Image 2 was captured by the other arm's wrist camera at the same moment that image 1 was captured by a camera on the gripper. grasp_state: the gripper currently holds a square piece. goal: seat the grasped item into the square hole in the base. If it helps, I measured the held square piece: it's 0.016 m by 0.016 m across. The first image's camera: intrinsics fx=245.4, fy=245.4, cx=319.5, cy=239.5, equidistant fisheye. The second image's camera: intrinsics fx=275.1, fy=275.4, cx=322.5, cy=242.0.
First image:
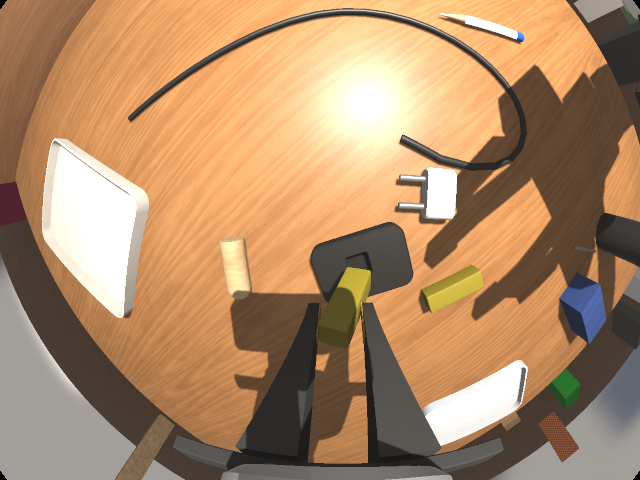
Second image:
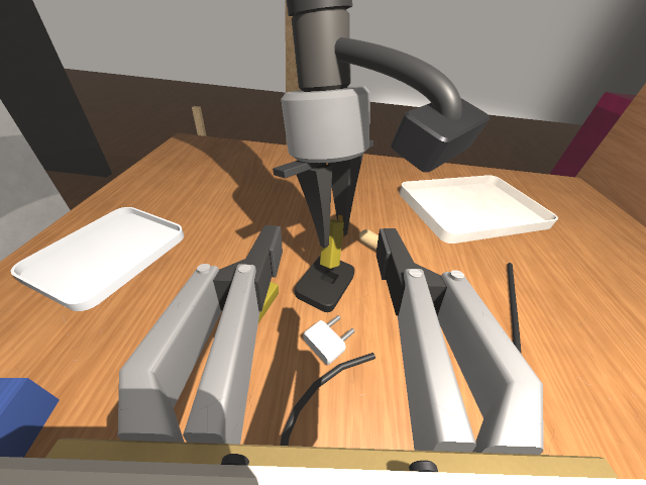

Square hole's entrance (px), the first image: (359, 265)
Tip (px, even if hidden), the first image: (358, 277)
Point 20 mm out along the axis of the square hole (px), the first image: (361, 276)
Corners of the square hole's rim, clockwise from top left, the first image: (344, 258), (367, 251), (373, 272), (351, 279)
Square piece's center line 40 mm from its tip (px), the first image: (338, 325)
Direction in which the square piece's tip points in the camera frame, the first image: [0.38, -0.51, 0.77]
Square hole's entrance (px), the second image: (329, 276)
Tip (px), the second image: (329, 265)
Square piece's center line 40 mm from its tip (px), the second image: (333, 229)
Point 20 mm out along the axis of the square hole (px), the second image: (331, 263)
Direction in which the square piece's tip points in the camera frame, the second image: [-0.09, 0.96, 0.25]
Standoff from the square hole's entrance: 14.6 mm
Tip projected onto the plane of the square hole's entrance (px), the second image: (328, 274)
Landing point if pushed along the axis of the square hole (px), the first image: (357, 269)
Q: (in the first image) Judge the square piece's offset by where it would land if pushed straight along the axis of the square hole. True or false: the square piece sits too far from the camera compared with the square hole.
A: True
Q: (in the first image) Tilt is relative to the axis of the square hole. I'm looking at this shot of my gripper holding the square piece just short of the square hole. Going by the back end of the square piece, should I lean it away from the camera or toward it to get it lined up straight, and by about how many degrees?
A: Toward the camera, 14°
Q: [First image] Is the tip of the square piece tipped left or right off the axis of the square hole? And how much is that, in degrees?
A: Right, 23 degrees
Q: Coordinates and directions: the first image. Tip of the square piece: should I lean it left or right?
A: Left.
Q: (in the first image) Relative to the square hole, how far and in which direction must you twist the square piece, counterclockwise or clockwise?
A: Twist it 17° counterclockwise.
